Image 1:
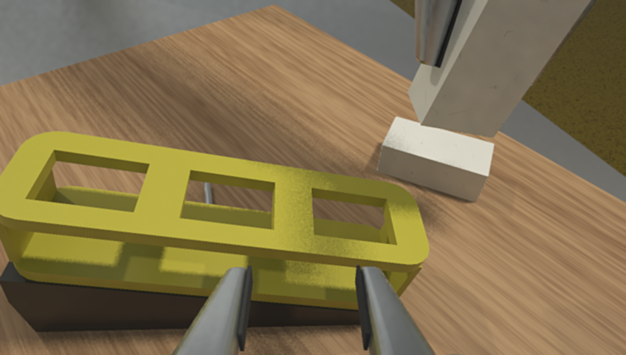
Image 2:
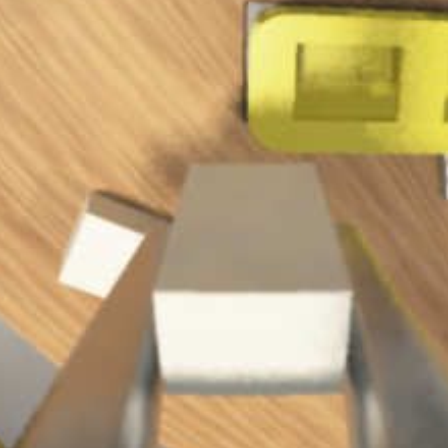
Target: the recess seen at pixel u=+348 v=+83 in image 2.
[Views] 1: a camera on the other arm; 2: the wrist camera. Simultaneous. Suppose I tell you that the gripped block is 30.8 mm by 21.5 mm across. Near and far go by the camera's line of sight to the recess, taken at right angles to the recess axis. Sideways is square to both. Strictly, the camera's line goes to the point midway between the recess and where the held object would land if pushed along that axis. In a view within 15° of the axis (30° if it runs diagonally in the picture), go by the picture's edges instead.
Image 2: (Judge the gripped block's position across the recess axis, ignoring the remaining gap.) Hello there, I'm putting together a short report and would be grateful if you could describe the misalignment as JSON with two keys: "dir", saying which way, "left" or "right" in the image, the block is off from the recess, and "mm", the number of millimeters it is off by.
{"dir": "left", "mm": 35.3}
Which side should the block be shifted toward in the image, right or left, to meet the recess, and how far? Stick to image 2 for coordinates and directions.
Right, 35.3 mm
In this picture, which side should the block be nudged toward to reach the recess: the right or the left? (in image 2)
It should be nudged toward the right.
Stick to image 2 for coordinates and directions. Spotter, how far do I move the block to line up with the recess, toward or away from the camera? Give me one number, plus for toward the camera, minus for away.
+12.9 mm
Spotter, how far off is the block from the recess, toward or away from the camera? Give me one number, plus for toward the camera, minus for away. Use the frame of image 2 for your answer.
-12.9 mm
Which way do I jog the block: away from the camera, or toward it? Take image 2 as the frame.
toward
